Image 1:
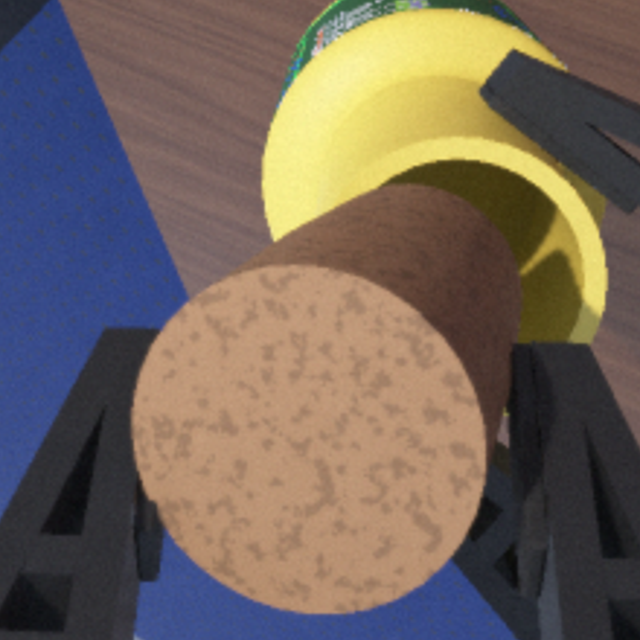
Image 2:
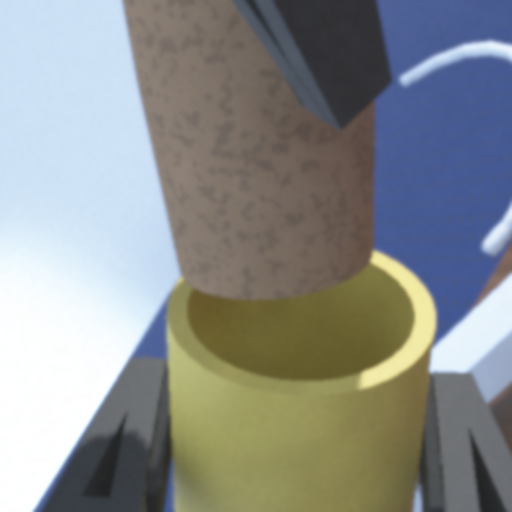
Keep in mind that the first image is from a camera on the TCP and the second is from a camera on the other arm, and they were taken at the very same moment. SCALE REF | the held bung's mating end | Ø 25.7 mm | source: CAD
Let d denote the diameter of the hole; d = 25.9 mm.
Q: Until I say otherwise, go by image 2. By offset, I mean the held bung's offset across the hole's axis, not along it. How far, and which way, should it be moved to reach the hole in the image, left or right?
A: 3.0 mm right
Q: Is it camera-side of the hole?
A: No.
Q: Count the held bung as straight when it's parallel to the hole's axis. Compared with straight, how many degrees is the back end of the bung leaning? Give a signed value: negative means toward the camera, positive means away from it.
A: +10°
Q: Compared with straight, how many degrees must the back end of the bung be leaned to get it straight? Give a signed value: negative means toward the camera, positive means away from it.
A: -10°
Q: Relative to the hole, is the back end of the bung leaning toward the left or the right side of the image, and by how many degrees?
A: Toward the left side, 7 degrees
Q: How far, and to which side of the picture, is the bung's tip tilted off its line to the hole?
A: 7° to the right
